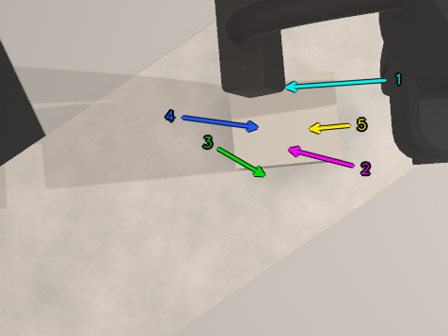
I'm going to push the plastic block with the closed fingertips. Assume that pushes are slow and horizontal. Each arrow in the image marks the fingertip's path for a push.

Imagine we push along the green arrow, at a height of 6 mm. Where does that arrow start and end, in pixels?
From [218, 149] to [263, 174]

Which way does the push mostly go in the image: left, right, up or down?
right

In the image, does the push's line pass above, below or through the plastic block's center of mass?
Below it

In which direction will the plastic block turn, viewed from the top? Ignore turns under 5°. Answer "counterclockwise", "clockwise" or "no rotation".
counterclockwise
